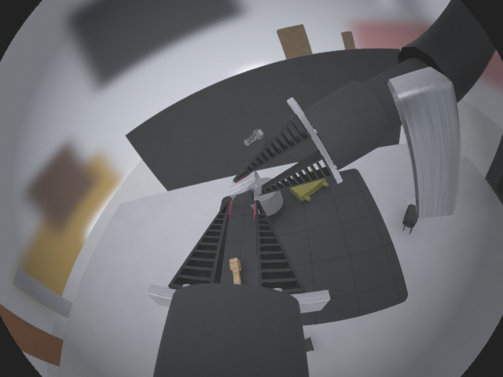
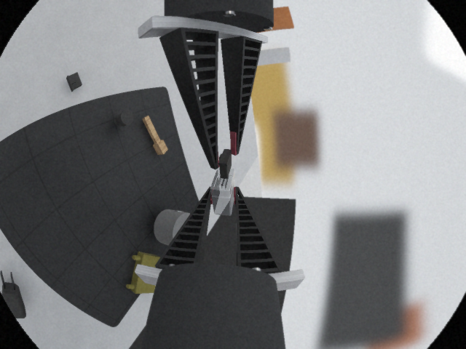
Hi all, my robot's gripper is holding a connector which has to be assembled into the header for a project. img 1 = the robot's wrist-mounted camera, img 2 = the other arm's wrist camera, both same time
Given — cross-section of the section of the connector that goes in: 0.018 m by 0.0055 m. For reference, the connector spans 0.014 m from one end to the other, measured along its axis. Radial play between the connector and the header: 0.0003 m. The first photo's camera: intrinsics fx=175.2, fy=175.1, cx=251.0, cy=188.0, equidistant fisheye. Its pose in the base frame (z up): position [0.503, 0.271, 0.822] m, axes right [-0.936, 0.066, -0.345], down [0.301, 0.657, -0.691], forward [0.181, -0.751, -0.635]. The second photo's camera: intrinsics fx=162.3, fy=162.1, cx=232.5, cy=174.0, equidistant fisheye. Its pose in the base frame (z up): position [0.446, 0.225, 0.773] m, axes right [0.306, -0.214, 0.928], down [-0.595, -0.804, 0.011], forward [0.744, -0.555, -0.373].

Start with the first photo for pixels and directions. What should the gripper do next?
Shift the connector 1.4 mm right and 2.7 mm away from the camera. Then slide it straight in.
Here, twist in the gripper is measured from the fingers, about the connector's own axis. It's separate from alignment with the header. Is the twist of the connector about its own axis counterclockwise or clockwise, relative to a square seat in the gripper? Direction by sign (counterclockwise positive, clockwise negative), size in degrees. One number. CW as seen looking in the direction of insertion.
+29
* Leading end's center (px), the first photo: (243, 195)
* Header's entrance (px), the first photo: (245, 194)
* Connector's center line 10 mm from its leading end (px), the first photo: (243, 202)
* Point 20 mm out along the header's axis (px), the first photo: (244, 206)
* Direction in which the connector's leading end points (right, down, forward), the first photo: [0.01, -0.50, 0.86]
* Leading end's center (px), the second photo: (226, 171)
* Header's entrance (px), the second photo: (223, 178)
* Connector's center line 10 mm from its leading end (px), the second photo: (225, 160)
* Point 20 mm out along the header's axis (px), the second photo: (221, 156)
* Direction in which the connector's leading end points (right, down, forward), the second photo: [0.02, 0.79, 0.62]
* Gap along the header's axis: 7.3 mm
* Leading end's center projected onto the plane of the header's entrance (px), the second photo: (226, 178)
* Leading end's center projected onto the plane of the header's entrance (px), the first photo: (244, 191)
